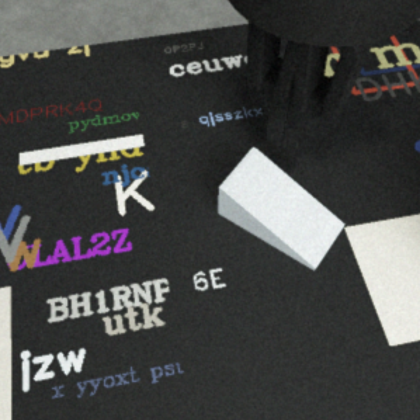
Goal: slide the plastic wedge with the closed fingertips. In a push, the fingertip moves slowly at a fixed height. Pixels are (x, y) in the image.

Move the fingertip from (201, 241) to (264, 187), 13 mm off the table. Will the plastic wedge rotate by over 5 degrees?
Yes
